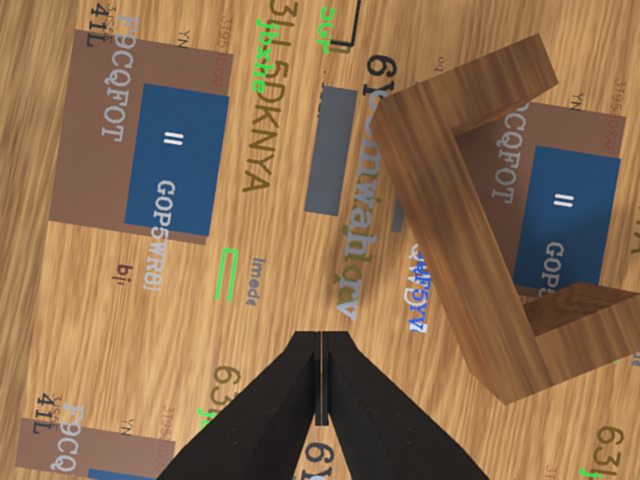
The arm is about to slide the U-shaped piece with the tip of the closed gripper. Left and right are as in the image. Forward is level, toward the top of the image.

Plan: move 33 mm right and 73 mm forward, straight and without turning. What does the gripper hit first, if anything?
The U-shaped piece

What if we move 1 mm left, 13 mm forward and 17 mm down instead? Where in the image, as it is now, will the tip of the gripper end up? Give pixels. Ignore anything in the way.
(319, 316)

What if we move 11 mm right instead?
(349, 358)

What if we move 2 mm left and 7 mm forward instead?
(315, 341)

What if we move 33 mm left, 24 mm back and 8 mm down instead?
(243, 407)
